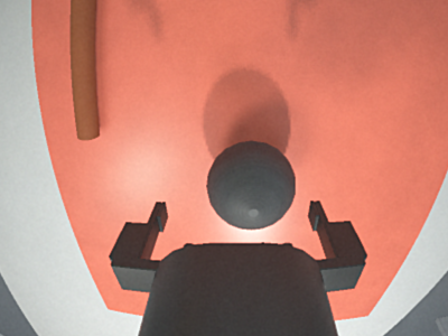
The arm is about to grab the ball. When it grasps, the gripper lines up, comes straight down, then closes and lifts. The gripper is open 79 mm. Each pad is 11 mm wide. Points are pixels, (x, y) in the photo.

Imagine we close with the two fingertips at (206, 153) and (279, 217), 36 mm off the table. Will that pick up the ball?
Yes
